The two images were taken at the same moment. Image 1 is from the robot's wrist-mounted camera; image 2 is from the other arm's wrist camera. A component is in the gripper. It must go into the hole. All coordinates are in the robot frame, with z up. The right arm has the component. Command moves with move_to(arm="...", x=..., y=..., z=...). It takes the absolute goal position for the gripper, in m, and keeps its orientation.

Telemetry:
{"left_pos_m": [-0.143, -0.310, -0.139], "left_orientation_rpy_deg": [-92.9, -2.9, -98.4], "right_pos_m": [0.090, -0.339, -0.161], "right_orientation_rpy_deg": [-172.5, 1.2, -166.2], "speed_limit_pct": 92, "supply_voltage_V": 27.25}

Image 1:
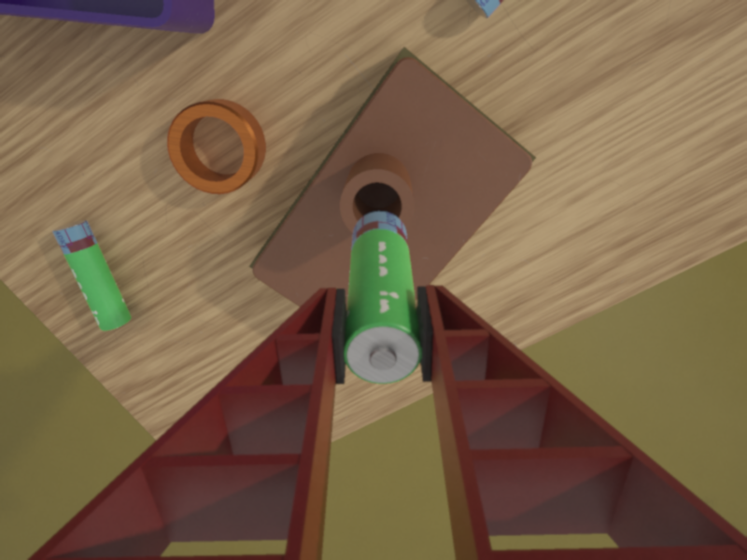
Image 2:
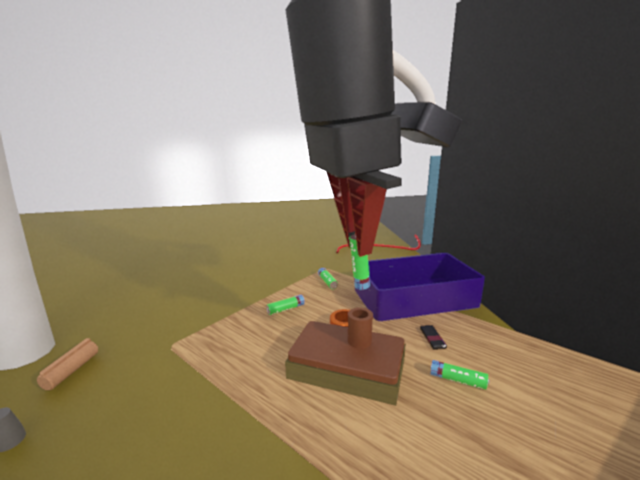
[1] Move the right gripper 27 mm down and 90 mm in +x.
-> move_to(arm="right", x=0.180, y=-0.339, z=-0.188)
